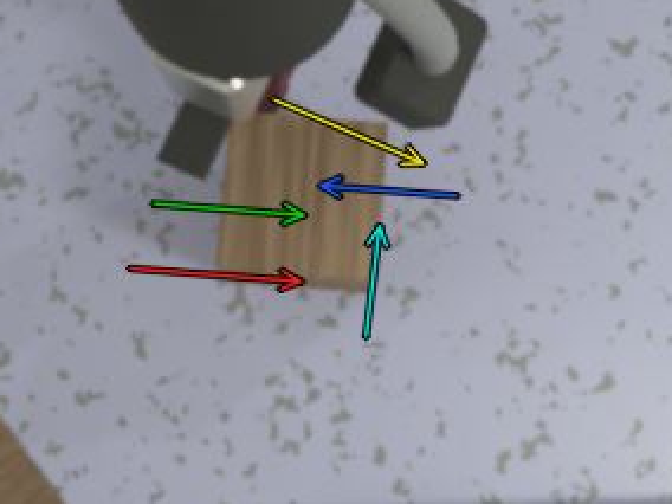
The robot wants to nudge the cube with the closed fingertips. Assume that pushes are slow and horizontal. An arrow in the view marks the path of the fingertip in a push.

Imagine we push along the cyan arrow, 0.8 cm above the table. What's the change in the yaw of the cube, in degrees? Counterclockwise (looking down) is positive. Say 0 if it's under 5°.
44

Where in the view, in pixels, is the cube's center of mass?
(306, 209)

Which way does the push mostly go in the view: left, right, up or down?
up

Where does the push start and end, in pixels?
From (366, 336) to (379, 226)
